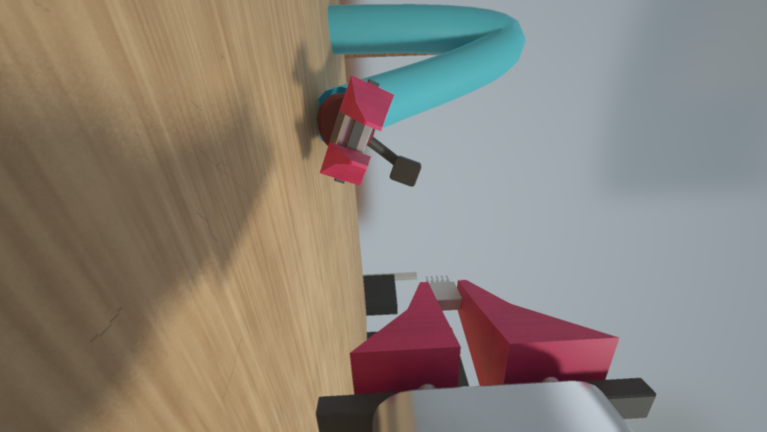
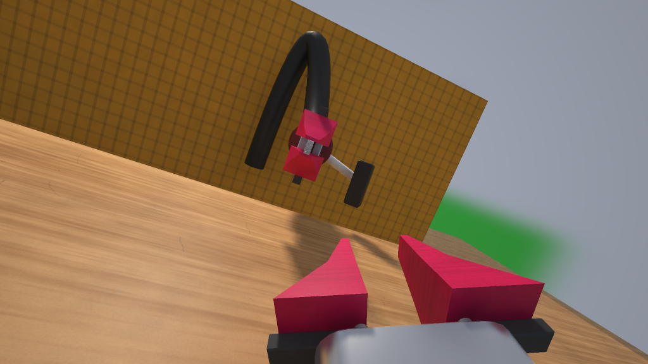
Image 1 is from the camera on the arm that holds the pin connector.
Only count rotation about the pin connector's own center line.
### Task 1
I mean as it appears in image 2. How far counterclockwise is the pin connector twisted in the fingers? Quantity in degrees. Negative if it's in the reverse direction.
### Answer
0.0

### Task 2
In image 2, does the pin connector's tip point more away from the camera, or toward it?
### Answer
Toward
